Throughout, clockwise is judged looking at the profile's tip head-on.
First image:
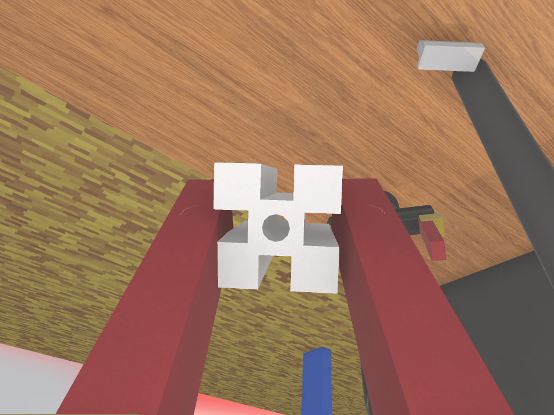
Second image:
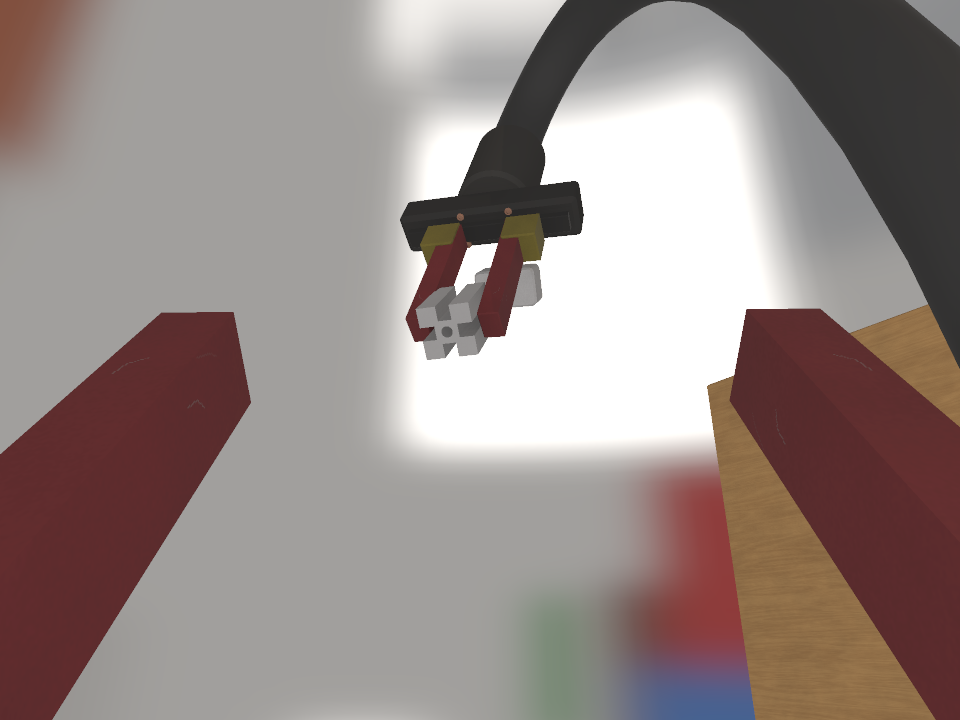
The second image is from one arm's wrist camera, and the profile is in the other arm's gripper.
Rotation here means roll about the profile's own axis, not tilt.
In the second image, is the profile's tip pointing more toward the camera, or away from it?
toward
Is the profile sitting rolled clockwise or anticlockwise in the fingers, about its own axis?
anticlockwise
